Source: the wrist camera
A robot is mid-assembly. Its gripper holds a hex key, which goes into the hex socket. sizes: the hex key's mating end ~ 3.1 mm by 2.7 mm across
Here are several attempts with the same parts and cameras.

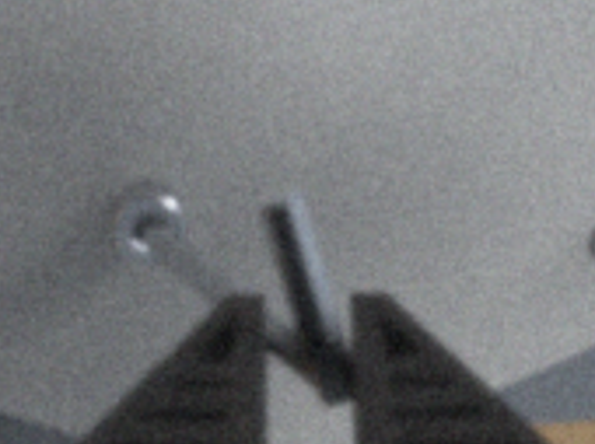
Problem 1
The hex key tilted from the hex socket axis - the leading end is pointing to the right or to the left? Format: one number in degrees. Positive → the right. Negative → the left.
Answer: -16.0
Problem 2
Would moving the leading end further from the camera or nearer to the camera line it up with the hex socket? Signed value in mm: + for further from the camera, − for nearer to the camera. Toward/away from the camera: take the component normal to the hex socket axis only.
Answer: 3

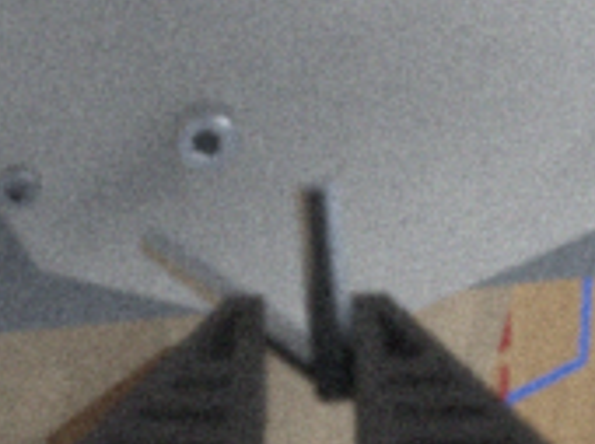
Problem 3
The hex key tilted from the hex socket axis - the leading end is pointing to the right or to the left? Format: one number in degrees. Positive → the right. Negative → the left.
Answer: -21.6
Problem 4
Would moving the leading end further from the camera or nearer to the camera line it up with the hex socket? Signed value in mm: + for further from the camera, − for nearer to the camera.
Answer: 5

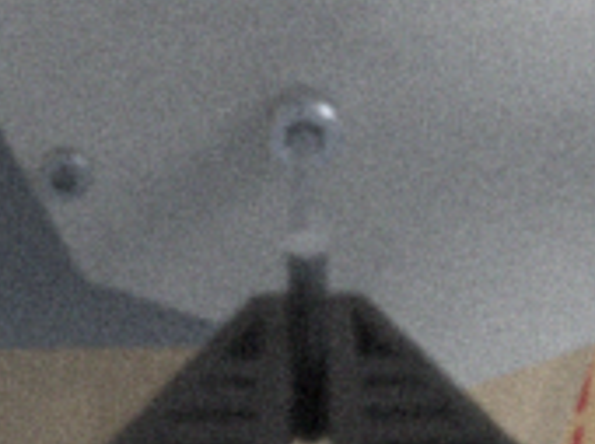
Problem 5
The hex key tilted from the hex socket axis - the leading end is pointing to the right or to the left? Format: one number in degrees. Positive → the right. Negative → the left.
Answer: 0.0
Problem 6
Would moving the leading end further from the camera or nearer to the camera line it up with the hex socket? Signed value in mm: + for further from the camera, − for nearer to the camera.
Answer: 0
